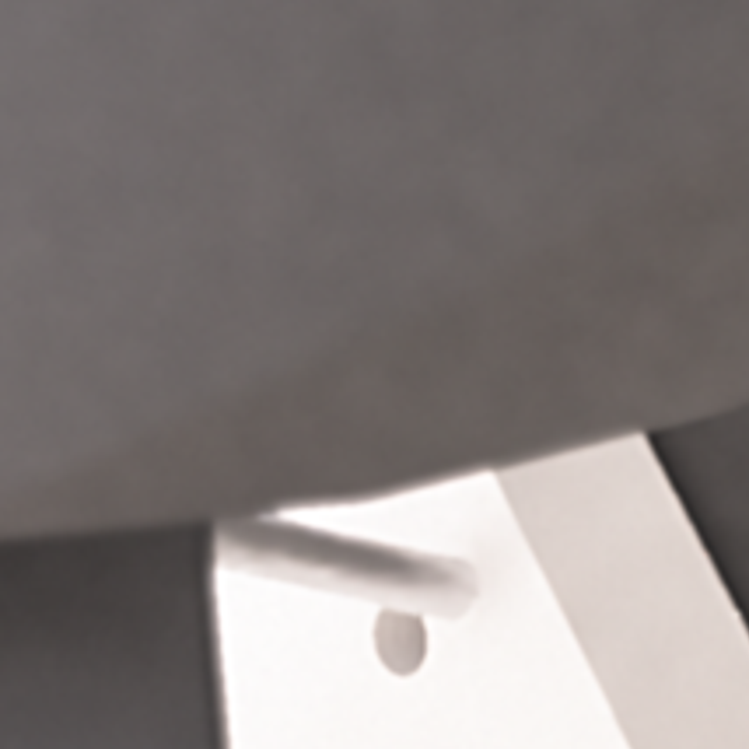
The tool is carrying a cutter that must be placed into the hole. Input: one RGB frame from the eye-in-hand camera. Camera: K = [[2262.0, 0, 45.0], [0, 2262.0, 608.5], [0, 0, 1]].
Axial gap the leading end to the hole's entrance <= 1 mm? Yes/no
Yes
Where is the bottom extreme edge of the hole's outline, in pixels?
(405, 678)
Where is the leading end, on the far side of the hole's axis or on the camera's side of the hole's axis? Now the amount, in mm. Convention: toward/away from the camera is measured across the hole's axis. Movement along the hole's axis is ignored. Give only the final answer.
Camera's side, 6.9 mm
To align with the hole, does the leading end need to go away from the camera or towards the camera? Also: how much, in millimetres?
Away, 6.9 mm
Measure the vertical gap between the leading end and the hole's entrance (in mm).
0.8 mm
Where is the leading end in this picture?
(460, 590)
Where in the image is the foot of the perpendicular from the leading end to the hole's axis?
(391, 639)
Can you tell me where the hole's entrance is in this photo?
(399, 638)
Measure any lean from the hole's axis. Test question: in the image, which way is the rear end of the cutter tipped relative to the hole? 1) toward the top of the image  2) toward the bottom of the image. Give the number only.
1
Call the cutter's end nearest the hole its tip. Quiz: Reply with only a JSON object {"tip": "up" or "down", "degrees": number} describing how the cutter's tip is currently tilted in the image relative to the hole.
{"tip": "down", "degrees": 15}
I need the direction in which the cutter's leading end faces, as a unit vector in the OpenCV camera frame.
[0.85, 0.17, 0.50]
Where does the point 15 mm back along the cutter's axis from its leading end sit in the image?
(275, 548)
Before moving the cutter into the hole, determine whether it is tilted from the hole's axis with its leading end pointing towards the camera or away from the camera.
Towards
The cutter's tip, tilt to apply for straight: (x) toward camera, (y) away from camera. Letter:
y
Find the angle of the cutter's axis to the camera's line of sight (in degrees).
50°
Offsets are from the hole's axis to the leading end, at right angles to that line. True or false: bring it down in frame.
True
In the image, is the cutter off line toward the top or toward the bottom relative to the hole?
Toward the top
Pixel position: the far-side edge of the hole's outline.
(372, 641)
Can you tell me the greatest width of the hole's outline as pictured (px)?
81 px
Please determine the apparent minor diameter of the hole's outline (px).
57 px
